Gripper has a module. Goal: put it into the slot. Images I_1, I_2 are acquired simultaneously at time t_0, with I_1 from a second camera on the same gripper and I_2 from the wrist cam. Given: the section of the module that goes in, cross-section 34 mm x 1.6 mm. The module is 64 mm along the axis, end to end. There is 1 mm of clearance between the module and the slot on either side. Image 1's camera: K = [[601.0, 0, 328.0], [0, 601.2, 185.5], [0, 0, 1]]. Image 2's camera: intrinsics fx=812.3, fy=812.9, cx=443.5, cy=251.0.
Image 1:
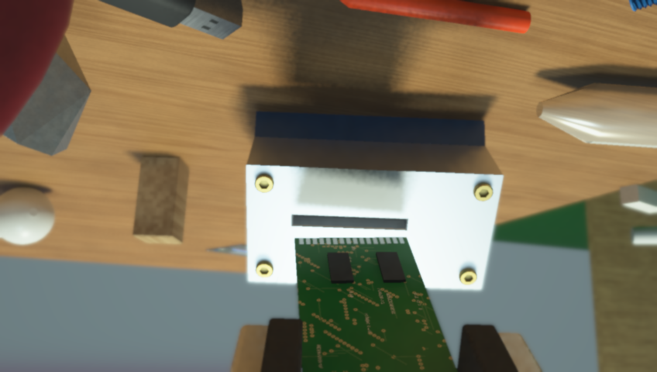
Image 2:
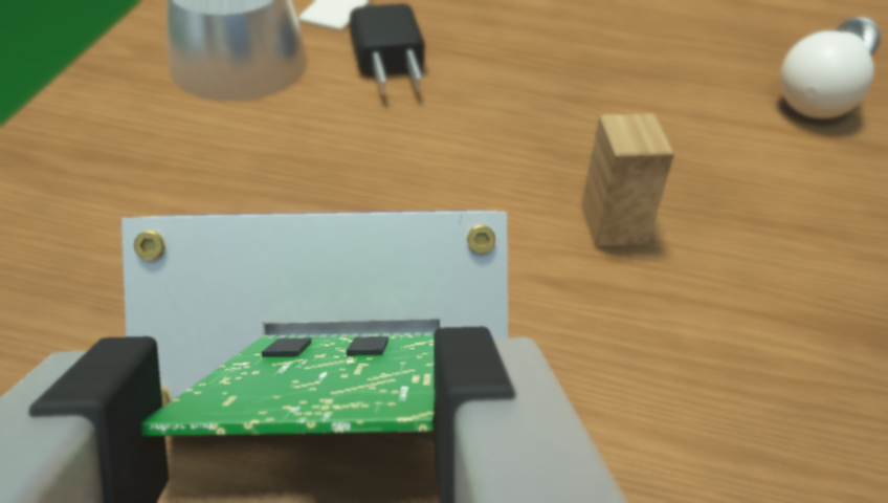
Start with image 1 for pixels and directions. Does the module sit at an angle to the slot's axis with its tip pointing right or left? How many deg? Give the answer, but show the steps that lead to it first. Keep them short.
Tip at (350, 239)
50 mm back along its center line: (376, 355)
If it were straight, that would be at (358, 354)
The difference has a component of 17.4 px right
At about 4.41 px/mm, that's 17.4 / 4.41 = 3.9 mm
Its tail end leans asin(3.9 / 50) = 4° that way, so its tip points left
Final answer: 4° left
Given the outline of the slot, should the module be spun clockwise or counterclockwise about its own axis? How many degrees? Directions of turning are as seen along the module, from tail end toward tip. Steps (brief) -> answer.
Across its tip, its midline runs from (294, 239) to (406, 238)
Matched to the slot, that would run from (294, 239) to (406, 238)
So it's rolled about 0°
Final answer: 0°
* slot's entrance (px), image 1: (349, 222)
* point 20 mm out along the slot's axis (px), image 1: (352, 257)
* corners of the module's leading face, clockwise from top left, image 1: (294, 237), (406, 236), (406, 240), (294, 241)
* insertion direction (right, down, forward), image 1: [0.00, -0.44, 0.90]
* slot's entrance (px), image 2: (353, 330)
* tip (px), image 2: (351, 337)
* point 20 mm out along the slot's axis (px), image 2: (349, 347)
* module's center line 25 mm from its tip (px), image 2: (333, 362)
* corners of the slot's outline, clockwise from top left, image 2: (264, 323), (440, 319), (440, 337), (264, 341)
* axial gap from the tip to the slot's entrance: 9.9 mm
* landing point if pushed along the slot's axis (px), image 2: (353, 330)
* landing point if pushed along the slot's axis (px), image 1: (349, 222)
